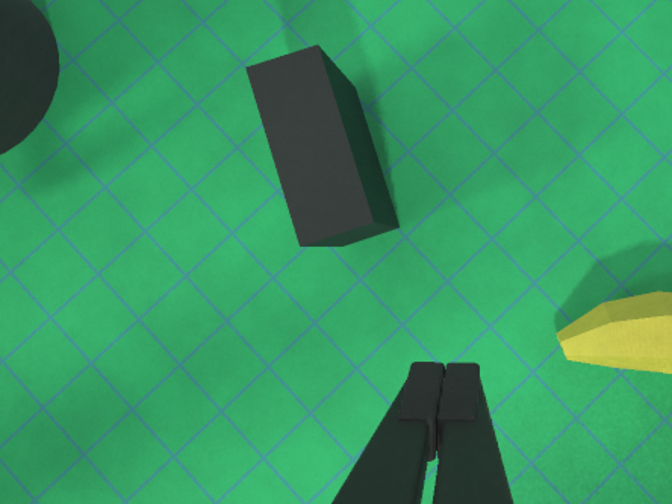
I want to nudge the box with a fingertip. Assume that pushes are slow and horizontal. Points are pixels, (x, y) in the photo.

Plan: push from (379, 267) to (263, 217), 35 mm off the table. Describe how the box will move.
It slides, and turns clockwise by about 35° (seen from above).
